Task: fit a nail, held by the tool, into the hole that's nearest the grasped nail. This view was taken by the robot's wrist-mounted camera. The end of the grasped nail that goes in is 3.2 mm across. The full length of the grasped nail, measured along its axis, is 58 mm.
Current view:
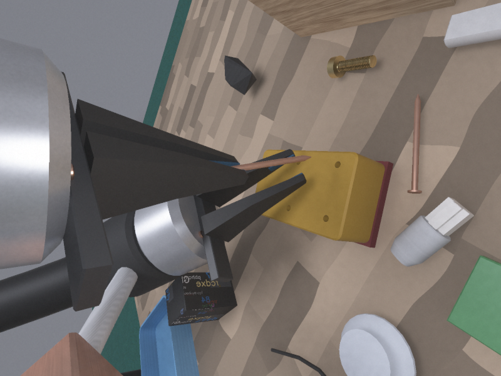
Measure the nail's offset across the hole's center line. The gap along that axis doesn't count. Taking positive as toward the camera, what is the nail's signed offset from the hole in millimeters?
-3.6 mm
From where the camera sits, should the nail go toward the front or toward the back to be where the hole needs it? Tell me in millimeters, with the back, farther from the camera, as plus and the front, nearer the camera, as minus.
-3.6 mm
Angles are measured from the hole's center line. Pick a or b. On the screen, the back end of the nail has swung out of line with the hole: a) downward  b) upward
a
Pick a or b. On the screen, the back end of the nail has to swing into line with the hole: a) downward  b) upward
b
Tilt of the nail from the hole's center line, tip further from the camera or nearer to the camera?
Nearer
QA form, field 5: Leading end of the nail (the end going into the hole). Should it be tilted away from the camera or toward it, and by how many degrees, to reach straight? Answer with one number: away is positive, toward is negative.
5.3°
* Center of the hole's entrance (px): (337, 164)
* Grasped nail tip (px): (311, 157)
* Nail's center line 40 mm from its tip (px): (244, 167)
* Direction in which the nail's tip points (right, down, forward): [0.90, -0.17, 0.40]
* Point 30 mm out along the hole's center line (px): (301, 152)
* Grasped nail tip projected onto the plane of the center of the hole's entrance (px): (332, 164)
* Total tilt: 22.9°
